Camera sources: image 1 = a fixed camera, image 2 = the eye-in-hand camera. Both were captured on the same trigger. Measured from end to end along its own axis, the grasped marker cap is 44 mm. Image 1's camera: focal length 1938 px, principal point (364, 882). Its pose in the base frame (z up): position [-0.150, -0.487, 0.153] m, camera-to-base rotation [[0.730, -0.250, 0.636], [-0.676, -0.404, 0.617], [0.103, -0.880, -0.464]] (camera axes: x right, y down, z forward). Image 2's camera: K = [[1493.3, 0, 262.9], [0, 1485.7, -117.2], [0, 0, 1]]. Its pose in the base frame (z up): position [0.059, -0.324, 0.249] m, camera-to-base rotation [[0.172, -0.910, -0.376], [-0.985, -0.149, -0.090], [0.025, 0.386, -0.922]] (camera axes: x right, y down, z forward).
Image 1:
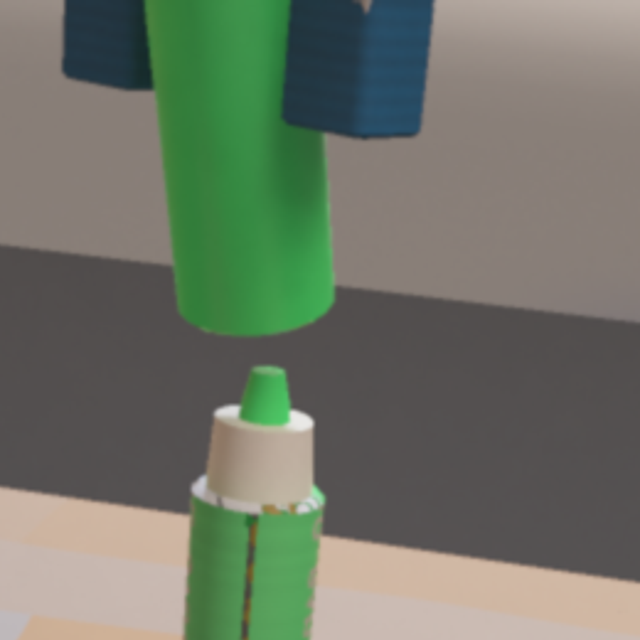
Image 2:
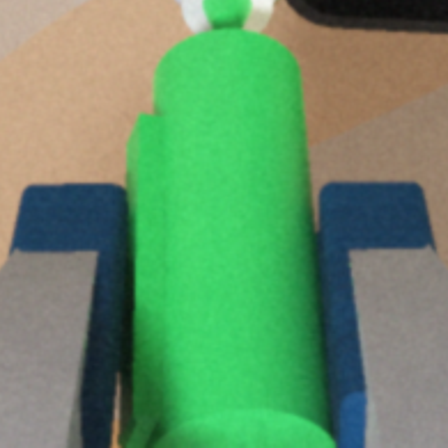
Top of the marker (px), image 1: (268, 370)
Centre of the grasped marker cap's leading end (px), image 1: (256, 302)
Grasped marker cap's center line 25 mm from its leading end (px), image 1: (235, 42)
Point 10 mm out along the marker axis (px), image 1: (276, 270)
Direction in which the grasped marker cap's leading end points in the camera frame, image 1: [0.04, 0.76, 0.65]
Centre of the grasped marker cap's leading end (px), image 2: (227, 80)
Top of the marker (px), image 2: (227, 26)
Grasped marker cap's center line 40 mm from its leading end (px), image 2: (241, 421)
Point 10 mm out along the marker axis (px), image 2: (227, 72)
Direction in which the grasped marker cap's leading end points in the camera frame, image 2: [-0.05, -0.62, 0.79]
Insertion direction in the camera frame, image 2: [-0.03, -0.39, 0.92]
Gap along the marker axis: 7.1 mm
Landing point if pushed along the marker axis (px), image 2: (227, 47)
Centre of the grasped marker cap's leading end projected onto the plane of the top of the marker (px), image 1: (250, 373)
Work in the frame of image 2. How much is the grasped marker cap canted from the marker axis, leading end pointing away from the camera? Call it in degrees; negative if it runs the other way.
-15
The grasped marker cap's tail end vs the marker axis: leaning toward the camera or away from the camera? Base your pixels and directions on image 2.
Away
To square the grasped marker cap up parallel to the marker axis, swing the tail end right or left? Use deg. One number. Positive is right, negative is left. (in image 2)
-1
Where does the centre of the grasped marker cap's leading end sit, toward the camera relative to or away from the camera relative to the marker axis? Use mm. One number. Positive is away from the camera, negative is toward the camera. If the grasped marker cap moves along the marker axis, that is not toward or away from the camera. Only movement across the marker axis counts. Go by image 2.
2.7
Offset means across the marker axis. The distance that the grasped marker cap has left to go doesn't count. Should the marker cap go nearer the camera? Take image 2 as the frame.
Yes
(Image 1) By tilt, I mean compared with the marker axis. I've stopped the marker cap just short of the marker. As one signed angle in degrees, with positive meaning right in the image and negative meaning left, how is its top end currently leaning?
-9°
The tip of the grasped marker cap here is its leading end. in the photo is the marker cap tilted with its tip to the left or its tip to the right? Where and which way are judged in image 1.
right
